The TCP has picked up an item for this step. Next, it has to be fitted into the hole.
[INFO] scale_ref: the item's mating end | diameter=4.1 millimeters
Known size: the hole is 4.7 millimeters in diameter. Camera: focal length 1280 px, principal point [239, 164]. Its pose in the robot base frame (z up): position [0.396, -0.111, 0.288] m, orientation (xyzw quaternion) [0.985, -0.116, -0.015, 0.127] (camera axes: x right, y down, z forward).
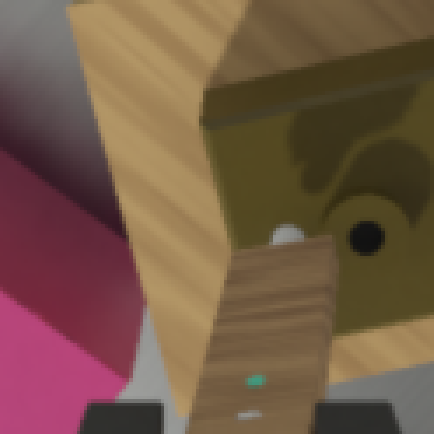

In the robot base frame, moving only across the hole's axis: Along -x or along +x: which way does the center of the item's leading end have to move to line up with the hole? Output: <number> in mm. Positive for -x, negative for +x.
-10

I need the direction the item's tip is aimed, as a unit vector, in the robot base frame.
[0.15, 0.14, -0.98]

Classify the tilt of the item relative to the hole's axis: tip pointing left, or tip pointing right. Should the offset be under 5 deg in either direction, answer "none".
right

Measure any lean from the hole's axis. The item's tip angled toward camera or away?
toward

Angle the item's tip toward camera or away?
away

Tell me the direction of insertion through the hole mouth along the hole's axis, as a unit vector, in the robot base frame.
[0.00, 0.00, -1.00]

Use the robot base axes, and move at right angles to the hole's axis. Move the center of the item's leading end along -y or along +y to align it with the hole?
-y

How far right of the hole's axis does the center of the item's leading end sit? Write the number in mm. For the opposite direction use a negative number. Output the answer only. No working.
-10

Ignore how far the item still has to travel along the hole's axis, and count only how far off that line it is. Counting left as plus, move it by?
-10 mm

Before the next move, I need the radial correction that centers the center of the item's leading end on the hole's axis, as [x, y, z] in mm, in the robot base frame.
[9.6, -2.2, 0.0]
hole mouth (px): [366, 237]
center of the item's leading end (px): [289, 239]
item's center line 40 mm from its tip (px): [255, 430]
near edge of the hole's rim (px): [363, 220]
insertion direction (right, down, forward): [0.00, -0.25, 0.97]
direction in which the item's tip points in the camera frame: [0.12, -0.41, 0.90]
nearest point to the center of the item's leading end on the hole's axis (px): [367, 239]
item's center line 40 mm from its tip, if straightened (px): [304, 370]
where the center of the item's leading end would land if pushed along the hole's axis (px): [288, 238]
